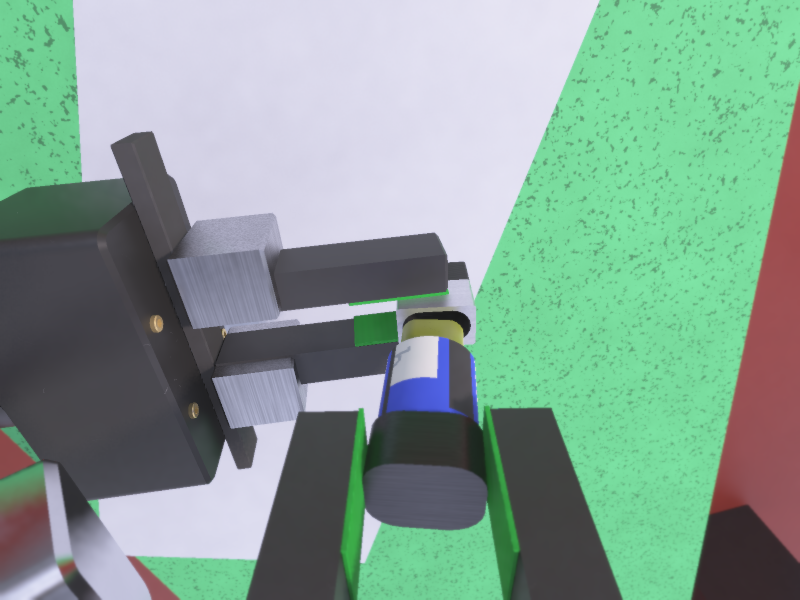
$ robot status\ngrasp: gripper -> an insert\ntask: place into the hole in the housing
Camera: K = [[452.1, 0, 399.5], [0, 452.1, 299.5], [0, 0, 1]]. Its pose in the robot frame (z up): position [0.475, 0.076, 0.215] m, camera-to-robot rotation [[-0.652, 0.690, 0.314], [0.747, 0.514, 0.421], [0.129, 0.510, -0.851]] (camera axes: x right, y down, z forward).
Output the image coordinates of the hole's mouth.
(436, 327)
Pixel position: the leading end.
(432, 330)
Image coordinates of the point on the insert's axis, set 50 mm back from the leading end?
(425, 465)
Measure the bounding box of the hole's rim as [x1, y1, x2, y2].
[402, 310, 470, 342]
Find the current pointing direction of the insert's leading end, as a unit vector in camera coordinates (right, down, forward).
[0.09, -0.56, 0.82]
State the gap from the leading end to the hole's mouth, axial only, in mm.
1.7 mm
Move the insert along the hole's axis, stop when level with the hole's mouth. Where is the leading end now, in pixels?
(432, 327)
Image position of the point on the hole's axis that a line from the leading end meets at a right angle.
(436, 330)
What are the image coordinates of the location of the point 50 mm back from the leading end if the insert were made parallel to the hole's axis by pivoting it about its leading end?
(443, 459)
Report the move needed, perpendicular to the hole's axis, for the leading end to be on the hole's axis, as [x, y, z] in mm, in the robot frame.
[-1.0, 0.8, 0.2]
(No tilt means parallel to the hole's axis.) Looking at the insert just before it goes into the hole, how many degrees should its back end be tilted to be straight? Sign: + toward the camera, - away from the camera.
+2°
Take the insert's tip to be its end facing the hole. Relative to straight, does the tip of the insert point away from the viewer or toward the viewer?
toward
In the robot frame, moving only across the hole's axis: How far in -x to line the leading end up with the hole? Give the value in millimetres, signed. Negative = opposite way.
1.0
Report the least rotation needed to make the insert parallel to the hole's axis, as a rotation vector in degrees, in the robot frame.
[-2, -5, 0]
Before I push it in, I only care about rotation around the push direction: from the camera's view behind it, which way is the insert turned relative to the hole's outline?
Clockwise
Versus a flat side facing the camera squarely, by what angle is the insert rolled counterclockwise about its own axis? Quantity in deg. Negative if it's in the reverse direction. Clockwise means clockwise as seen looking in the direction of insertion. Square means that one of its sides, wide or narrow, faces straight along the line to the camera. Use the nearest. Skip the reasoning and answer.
2
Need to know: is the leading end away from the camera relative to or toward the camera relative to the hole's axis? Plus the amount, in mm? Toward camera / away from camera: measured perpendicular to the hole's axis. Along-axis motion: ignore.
away, 0.1 mm
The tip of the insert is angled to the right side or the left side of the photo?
It is angled to the right side.
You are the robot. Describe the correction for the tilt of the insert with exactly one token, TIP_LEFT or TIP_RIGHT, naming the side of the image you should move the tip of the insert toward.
TIP_LEFT
